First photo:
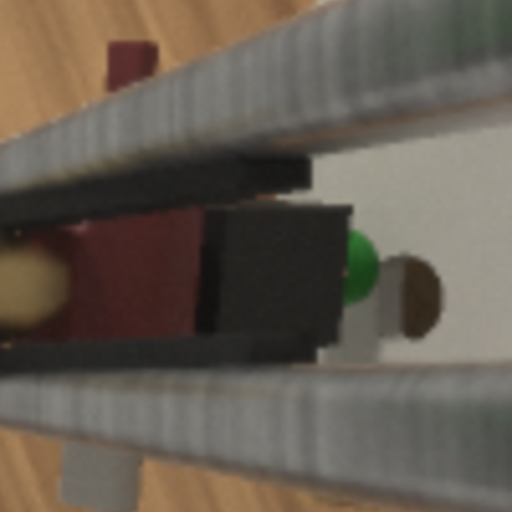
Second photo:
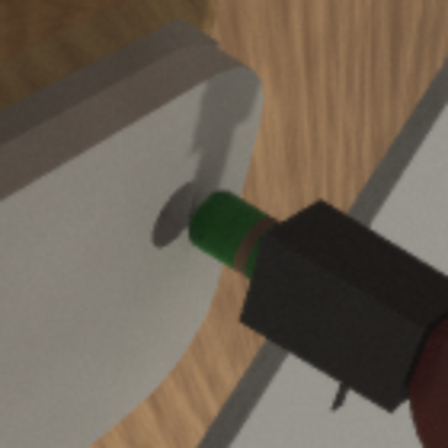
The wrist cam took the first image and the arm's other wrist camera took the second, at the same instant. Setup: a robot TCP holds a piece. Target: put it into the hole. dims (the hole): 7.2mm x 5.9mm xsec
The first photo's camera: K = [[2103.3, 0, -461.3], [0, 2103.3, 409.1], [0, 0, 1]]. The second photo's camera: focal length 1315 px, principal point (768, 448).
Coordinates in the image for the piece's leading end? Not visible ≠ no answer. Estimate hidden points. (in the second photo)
(209, 216)

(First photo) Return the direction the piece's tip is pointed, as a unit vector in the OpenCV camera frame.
[0.77, -0.07, 0.63]

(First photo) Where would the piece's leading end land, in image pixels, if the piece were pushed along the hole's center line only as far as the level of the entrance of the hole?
(349, 267)

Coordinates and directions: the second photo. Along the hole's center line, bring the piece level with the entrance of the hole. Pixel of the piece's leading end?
(202, 212)

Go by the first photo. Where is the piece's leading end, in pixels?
(344, 267)

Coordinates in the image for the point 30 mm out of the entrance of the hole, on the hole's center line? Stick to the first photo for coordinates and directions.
(167, 299)

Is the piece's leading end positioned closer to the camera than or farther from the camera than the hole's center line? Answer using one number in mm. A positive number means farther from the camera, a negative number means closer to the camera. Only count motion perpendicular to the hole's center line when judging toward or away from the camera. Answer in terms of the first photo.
4.7

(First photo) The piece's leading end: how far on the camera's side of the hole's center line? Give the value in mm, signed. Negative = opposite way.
-4.7

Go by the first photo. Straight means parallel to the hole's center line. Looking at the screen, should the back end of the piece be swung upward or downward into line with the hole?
upward

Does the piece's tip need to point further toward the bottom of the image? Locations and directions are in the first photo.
Yes

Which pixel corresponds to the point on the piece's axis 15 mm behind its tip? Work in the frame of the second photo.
(342, 297)

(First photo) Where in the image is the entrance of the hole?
(401, 299)

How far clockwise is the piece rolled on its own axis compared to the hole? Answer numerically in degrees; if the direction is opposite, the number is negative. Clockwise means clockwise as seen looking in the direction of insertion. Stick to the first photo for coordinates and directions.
5

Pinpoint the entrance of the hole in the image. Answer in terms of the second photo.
(177, 214)

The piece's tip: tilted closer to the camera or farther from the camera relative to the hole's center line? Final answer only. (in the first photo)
Farther

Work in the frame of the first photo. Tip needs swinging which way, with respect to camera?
Toward the camera.

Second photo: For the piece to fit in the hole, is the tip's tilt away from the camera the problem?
Yes
